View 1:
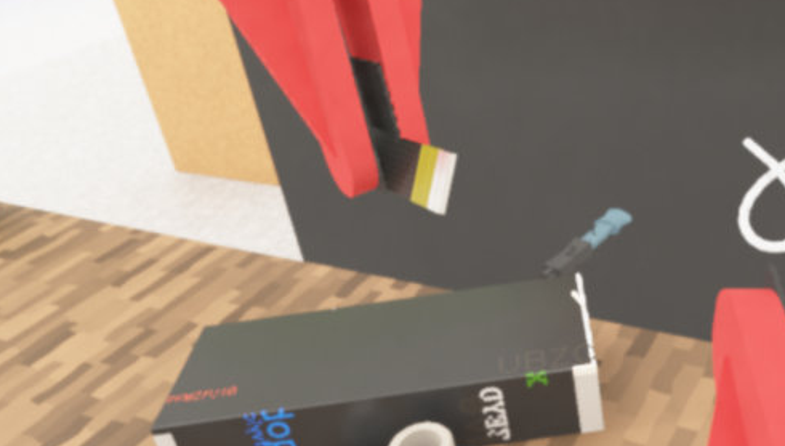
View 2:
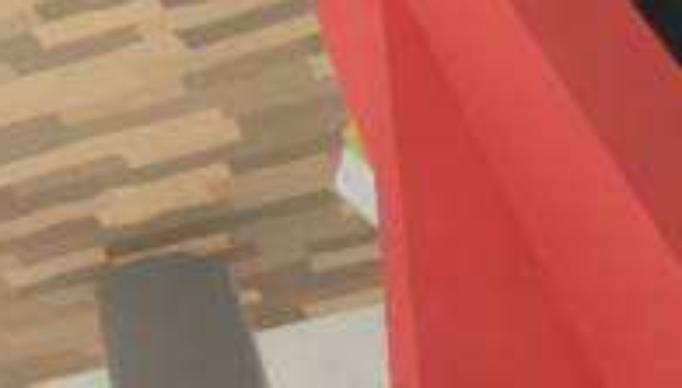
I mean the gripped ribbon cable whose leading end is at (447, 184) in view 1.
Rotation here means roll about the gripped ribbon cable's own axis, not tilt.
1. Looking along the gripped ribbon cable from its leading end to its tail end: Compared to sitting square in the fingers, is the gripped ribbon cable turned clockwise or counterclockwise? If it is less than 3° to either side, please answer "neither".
Clockwise
